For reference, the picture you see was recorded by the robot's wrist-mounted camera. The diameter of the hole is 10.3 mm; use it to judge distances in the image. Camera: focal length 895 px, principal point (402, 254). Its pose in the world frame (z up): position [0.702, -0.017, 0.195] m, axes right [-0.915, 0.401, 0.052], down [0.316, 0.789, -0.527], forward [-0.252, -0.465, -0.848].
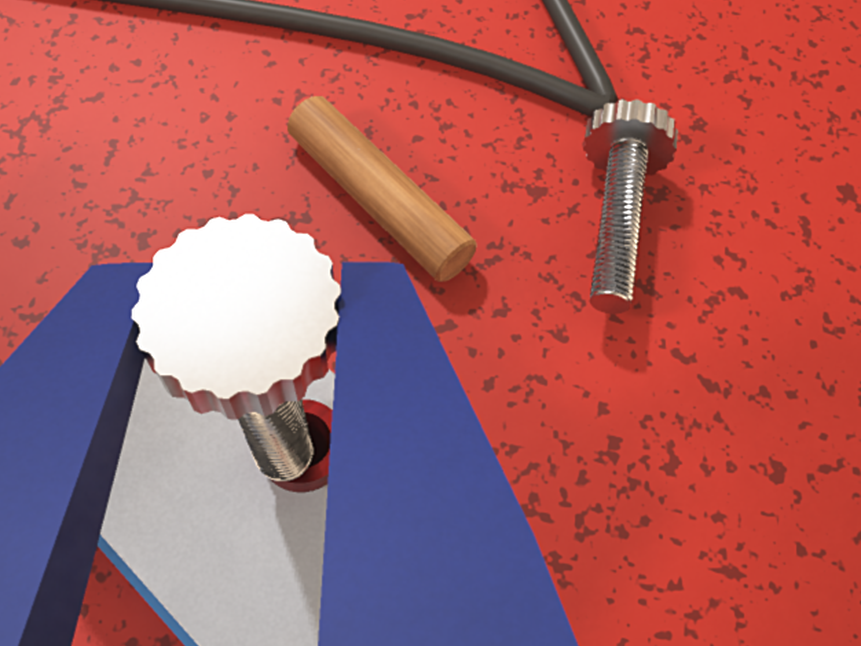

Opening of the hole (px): (301, 440)
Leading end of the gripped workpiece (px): (283, 453)
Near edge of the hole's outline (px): (306, 468)
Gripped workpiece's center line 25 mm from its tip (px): (266, 397)
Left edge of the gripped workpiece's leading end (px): (255, 459)
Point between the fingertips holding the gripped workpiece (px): (251, 274)
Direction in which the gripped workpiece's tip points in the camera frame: [-0.02, 0.52, 0.86]
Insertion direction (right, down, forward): [-0.05, 0.53, 0.85]
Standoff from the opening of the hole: 3.0 mm
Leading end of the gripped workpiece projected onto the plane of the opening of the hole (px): (284, 459)
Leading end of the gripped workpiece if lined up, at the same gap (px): (300, 433)
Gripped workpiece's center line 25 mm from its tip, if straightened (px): (273, 395)

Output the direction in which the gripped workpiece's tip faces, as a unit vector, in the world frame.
[-0.04, 0.00, -1.00]

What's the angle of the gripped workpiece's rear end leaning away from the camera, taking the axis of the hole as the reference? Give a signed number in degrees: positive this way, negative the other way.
0

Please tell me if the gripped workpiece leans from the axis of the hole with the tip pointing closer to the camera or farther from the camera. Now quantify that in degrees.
0 degrees

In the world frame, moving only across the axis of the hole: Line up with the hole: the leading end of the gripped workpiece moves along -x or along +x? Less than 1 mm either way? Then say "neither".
-x

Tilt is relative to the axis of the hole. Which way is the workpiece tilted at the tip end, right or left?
Right

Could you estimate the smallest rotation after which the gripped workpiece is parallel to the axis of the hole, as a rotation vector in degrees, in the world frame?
[0, -2, 0]

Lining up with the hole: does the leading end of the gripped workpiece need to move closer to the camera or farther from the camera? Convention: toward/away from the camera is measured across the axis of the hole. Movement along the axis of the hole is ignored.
Farther

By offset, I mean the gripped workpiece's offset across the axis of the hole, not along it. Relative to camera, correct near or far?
Far
